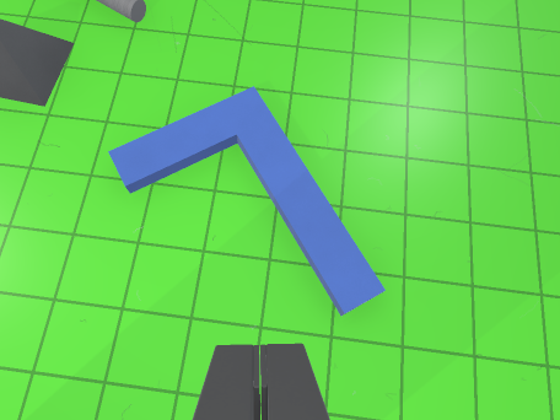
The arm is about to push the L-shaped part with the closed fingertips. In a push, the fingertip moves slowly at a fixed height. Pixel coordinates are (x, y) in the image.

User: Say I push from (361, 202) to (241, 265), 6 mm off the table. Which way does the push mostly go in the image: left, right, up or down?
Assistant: left

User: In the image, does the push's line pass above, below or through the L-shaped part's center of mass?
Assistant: Below it

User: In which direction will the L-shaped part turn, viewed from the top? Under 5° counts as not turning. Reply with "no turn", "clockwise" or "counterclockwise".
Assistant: clockwise
